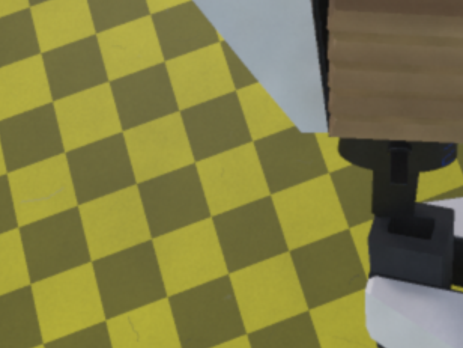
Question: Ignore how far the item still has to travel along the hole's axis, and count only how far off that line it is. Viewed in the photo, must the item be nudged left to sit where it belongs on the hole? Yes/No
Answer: No
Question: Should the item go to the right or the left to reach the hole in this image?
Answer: The right
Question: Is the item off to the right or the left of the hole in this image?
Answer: The left
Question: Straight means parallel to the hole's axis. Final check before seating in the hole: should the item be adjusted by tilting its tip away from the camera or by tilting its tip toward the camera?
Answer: It should be adjusted by tilting its tip 4.5° toward the camera.
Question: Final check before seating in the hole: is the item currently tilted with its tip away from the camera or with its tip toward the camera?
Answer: It is tilted with its tip 4.5° away from the camera.
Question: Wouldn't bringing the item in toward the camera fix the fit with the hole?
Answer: Yes
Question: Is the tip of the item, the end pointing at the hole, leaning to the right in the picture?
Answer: No
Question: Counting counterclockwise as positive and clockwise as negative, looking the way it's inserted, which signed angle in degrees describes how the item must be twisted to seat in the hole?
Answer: -12.7°
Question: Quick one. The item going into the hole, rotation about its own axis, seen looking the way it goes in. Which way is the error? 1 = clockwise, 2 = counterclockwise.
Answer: 2
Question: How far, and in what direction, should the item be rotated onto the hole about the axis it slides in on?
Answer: 12.7 degrees clockwise
